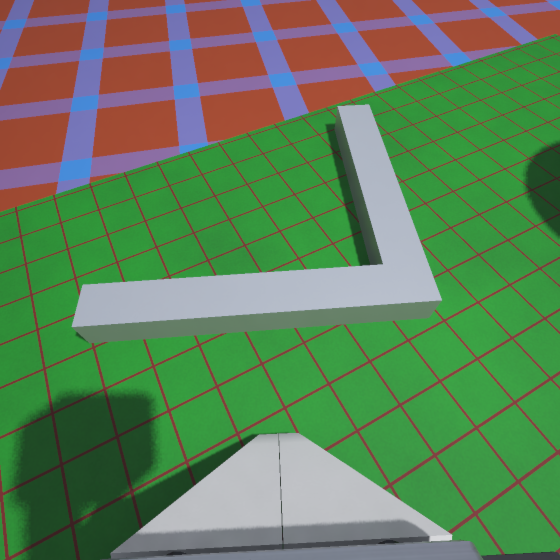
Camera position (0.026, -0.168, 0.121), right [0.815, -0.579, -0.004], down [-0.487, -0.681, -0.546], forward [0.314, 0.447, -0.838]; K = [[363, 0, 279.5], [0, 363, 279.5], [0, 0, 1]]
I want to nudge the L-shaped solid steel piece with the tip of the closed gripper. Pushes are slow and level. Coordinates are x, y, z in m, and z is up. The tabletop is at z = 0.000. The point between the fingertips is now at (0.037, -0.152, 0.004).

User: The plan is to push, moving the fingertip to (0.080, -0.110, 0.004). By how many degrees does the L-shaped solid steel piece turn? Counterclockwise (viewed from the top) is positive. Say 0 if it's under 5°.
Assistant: 0
